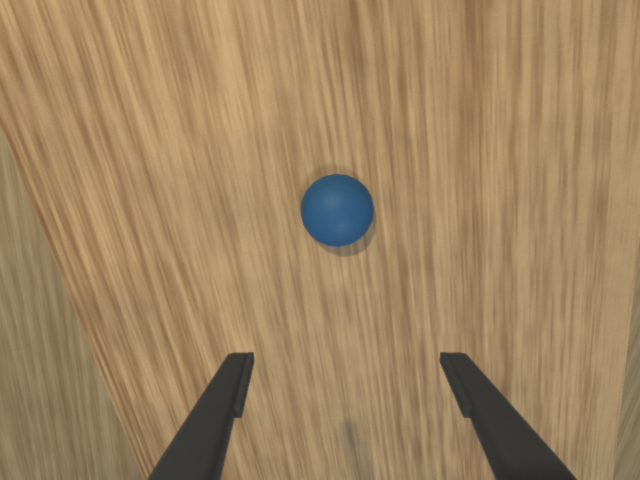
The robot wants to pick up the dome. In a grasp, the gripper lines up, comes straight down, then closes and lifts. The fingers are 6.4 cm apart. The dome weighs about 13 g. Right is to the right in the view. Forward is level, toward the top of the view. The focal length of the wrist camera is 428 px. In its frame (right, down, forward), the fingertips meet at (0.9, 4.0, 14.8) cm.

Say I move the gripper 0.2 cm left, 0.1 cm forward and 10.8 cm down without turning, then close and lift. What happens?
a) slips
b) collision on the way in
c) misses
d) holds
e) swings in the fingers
a

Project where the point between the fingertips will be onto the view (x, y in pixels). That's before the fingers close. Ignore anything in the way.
(331, 242)

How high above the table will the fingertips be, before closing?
1.0 cm
